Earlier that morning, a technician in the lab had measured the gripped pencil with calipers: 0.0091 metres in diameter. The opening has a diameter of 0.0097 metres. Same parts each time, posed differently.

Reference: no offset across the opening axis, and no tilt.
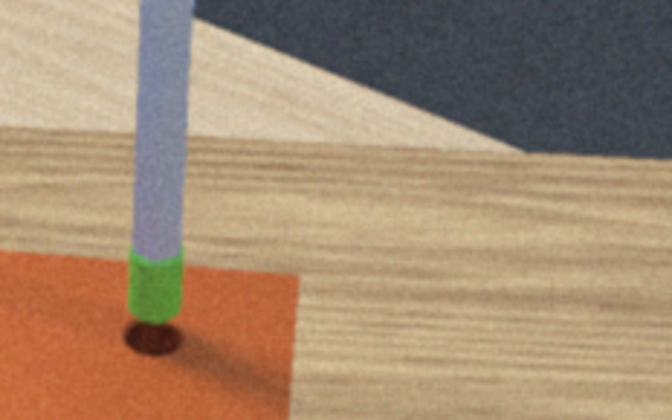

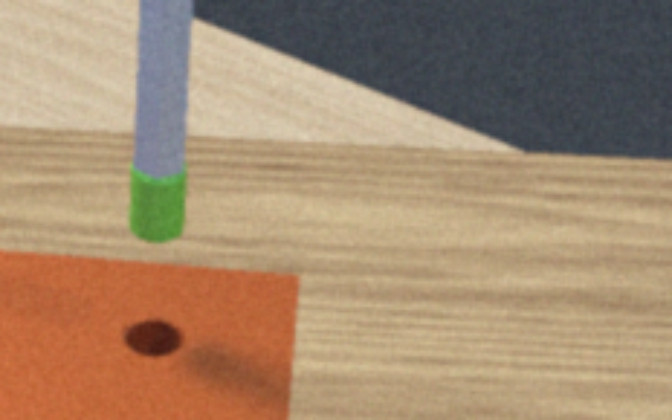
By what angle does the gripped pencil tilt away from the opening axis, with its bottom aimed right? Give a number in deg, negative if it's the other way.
-0.1
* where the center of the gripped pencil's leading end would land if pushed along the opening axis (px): (152, 335)
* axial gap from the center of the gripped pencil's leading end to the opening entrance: 22.9 mm

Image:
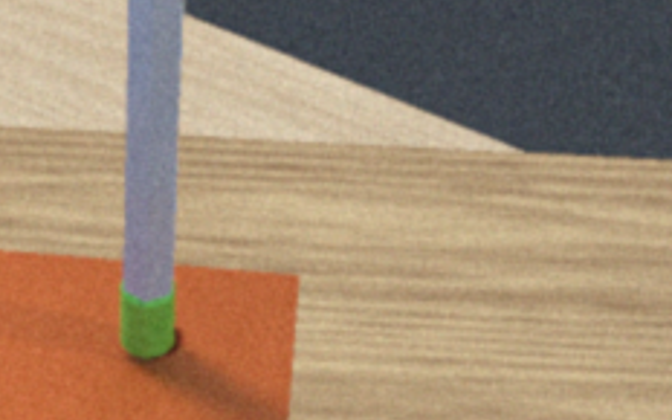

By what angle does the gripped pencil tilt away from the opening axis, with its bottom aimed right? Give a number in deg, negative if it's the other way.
0.4
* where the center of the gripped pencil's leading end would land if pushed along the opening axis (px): (146, 349)
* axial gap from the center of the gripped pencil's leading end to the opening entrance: 1.7 mm

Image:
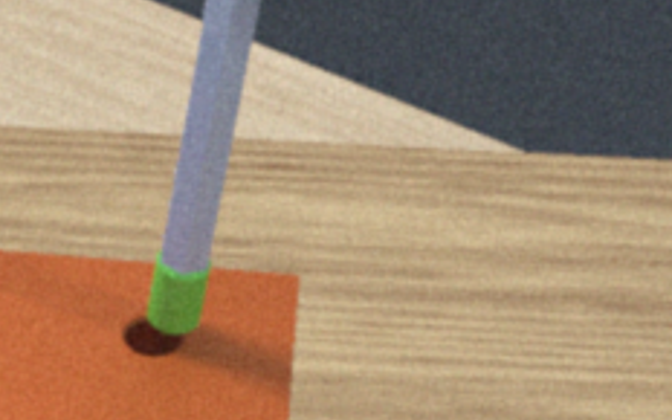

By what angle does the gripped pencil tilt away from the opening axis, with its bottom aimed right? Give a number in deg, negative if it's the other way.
-6.1
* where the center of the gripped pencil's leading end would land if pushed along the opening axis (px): (172, 332)
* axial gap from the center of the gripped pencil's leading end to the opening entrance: 2.9 mm

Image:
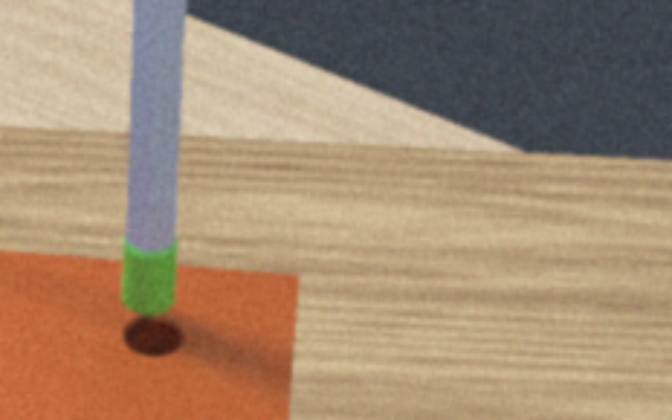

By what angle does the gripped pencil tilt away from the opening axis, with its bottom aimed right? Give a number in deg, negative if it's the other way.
-0.1
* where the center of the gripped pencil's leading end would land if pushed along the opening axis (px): (147, 321)
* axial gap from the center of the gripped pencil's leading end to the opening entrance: 4.3 mm

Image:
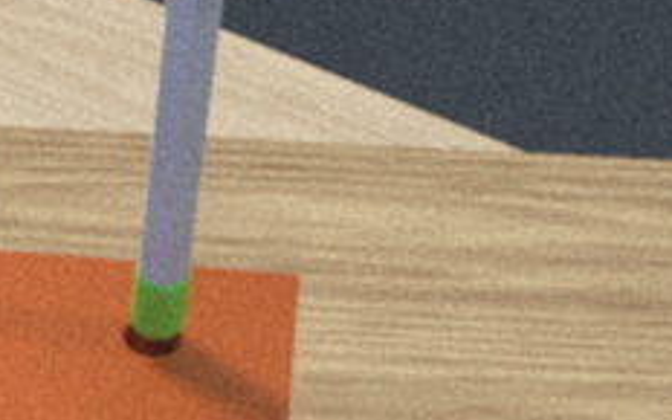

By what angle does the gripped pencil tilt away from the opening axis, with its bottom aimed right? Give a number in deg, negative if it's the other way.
-2.7
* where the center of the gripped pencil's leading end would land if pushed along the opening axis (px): (156, 345)
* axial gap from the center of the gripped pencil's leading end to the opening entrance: 5.4 mm

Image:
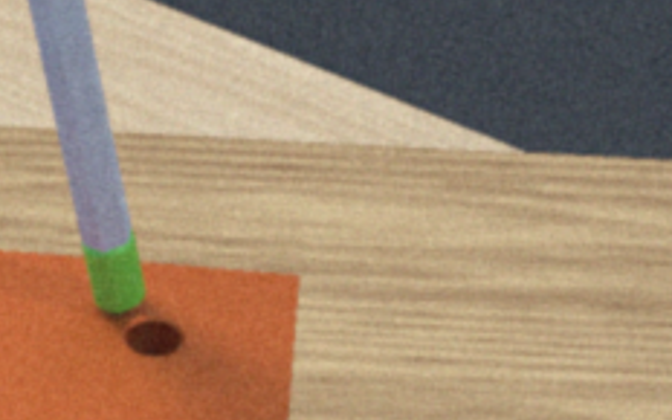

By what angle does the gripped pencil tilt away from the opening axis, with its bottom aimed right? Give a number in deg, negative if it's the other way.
10.8
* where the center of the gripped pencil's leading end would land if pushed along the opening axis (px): (120, 305)
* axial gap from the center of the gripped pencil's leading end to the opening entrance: 1.5 mm
